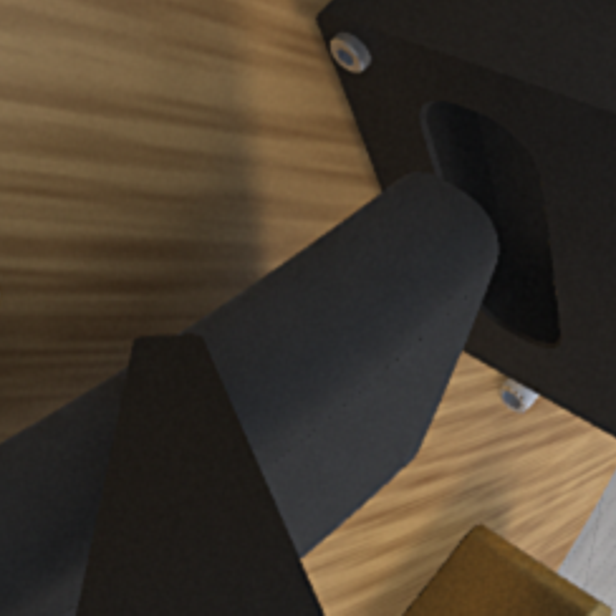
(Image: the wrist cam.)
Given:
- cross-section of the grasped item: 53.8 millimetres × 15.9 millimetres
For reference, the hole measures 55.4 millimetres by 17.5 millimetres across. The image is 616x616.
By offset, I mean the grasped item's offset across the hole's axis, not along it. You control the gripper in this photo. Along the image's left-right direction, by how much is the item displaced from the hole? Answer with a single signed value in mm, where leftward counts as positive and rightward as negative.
+1.6 mm

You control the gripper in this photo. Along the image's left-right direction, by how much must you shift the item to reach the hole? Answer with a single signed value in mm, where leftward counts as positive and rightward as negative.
-1.6 mm

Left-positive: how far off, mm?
1.6 mm

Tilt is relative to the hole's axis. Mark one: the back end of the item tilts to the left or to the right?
left

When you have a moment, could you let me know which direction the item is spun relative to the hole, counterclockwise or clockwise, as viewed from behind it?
Clockwise

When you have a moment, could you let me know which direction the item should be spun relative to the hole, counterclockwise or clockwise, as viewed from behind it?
Counterclockwise

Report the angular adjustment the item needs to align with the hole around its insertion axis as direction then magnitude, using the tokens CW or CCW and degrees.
CCW 12

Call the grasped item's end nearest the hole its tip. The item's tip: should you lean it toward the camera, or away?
toward

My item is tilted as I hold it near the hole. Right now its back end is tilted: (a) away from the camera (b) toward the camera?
b

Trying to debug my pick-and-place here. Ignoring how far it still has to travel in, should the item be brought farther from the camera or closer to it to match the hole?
Farther

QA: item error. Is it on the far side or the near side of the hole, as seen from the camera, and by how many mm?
Near side, 2.7 mm
